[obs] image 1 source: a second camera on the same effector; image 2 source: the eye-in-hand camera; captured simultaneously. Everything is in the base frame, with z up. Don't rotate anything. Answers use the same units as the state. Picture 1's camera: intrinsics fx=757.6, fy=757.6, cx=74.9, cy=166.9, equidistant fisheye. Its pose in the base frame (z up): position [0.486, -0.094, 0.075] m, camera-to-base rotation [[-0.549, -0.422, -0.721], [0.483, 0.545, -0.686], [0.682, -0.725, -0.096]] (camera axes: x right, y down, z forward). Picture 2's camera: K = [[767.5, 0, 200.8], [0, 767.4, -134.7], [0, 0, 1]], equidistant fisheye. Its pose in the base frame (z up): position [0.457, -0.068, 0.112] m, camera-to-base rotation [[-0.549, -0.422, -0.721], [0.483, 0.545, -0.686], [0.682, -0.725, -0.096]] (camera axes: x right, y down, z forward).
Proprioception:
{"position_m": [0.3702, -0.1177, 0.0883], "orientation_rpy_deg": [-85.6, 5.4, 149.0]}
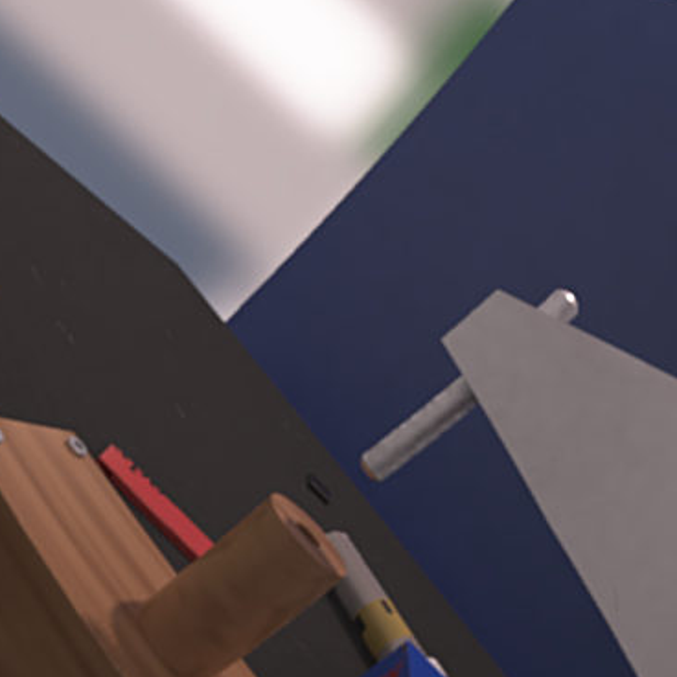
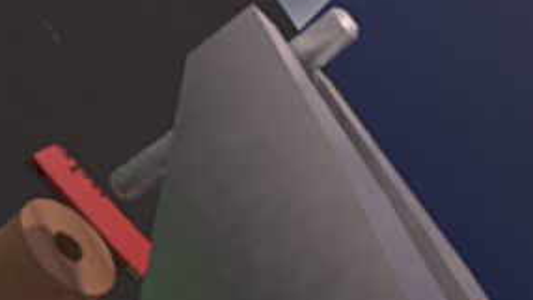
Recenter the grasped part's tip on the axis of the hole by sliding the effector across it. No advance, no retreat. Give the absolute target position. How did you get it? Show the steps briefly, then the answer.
Now at [0.3702, -0.1177, 0.0883]
Move by [-0.0008, 0.0011, 0.0000]
x: 0.3702 - 0.0008 = 0.3694
y: -0.1177 + 0.0011 = -0.1166
z: 0.0883 + 0.0000 = 0.0883
Answer: [0.3694, -0.1166, 0.0883]
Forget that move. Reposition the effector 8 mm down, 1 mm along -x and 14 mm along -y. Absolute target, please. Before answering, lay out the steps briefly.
Now at [0.3702, -0.1177, 0.0883]
Move by [-0.0010, -0.0140, -0.0080]
x: 0.3702 - 0.0010 = 0.3692
y: -0.1177 - 0.0140 = -0.1317
z: 0.0883 - 0.0080 = 0.0803
Answer: [0.3692, -0.1317, 0.0803]
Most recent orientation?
[-85.6, 5.4, 149.0]
